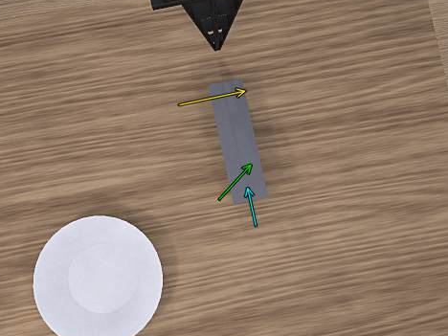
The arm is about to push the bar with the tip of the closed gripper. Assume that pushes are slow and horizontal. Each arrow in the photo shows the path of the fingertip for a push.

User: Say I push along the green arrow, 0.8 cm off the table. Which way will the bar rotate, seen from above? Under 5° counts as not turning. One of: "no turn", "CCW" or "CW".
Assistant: CCW
